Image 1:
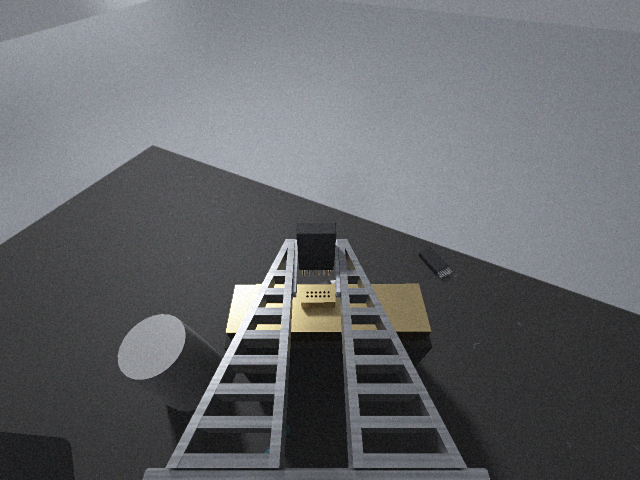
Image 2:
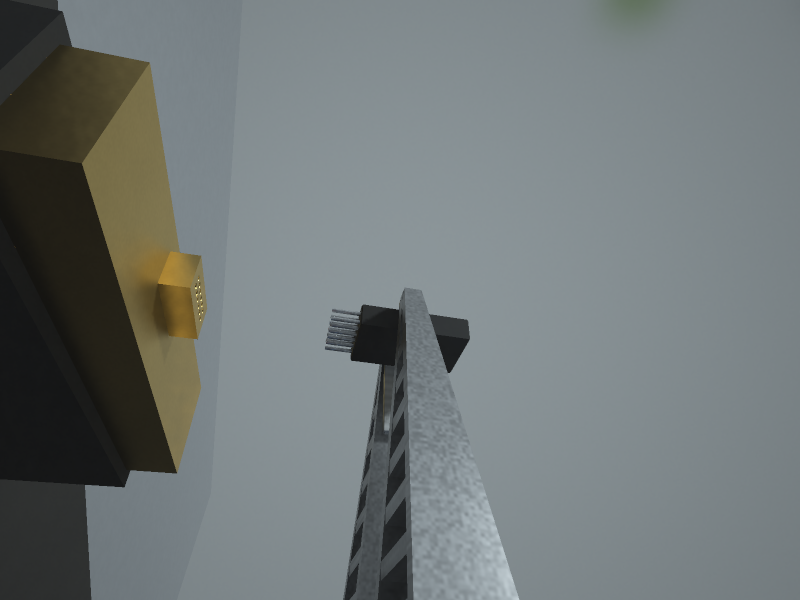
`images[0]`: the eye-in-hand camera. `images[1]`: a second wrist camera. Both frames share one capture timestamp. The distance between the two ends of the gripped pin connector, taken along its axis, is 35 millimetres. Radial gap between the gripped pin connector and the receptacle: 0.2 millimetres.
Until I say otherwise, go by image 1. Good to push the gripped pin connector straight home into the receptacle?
Not yet. Shift the gripped pin connector 1 mm right and 5 mm farther from the camera. Then guide it straight in.
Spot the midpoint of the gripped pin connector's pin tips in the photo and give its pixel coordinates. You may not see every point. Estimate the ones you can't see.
(316, 272)
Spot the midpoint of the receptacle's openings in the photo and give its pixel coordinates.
(318, 294)
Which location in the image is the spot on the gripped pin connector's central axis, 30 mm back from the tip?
(316, 235)
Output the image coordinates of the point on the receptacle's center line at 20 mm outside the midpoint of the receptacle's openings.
(317, 276)
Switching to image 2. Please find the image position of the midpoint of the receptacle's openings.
(199, 298)
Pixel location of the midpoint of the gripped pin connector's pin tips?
(328, 329)
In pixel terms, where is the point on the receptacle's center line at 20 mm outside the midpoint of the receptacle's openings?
(281, 309)
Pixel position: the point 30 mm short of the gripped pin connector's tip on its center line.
(442, 345)
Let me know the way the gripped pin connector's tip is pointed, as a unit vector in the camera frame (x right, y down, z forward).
[-0.97, -0.15, -0.17]
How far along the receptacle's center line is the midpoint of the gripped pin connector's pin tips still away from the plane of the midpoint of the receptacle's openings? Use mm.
32 mm
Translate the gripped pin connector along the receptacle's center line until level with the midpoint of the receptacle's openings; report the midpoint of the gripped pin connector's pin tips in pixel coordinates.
(194, 312)
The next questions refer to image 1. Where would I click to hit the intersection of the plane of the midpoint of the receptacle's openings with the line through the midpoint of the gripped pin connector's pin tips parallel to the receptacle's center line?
(317, 301)
